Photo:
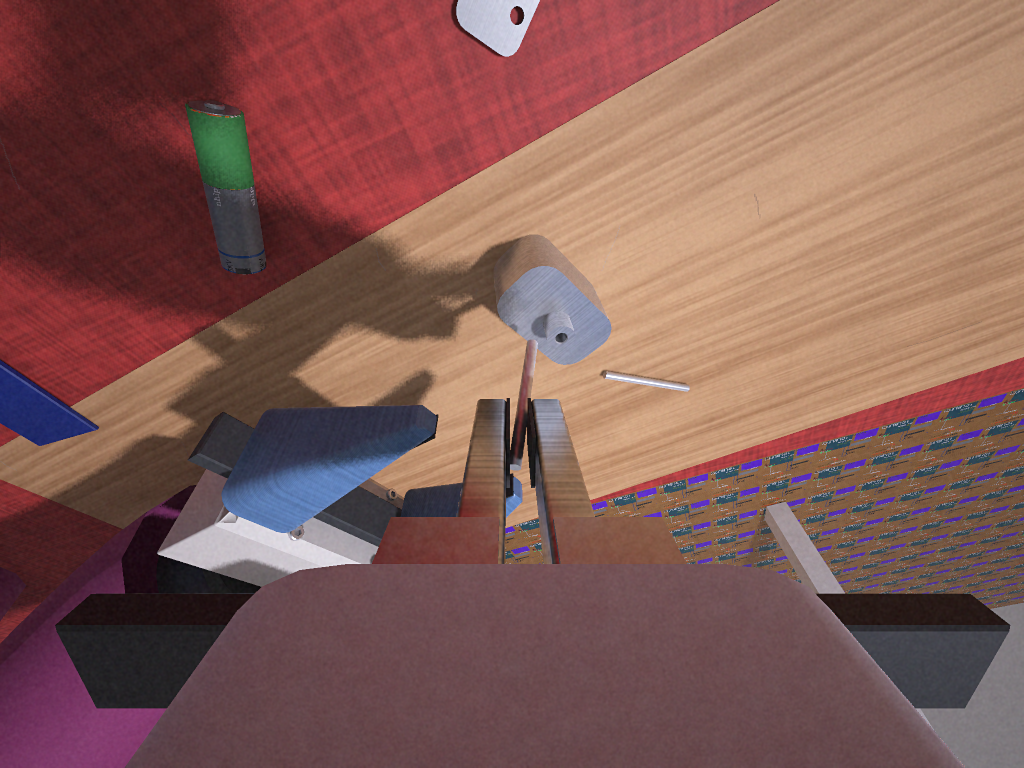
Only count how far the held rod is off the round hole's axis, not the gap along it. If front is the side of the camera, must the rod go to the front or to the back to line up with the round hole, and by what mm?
To the back, 3.1 mm.
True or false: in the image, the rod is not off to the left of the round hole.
False
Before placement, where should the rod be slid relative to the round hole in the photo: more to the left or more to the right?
It should be slid more to the right.
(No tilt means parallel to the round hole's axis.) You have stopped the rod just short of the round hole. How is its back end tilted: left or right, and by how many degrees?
Left, 15°
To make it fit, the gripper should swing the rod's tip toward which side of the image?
Left
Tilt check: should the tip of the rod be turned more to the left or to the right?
left
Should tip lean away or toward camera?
away
